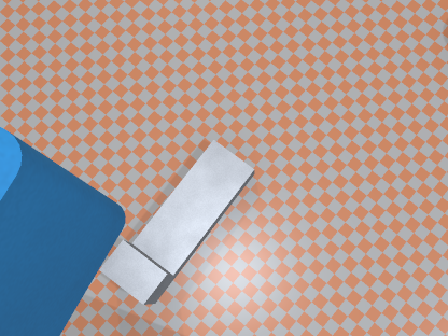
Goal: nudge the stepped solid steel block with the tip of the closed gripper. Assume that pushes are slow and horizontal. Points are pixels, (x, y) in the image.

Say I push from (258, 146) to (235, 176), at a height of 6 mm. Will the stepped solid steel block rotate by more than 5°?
No.
